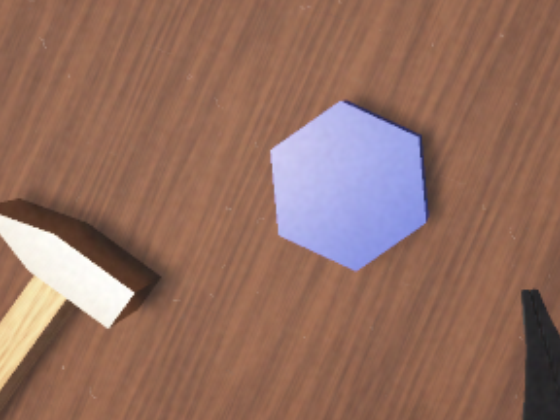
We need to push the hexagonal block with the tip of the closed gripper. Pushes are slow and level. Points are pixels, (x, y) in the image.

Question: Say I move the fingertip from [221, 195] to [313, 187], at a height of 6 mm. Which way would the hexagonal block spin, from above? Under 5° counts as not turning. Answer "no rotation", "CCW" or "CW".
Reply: no rotation
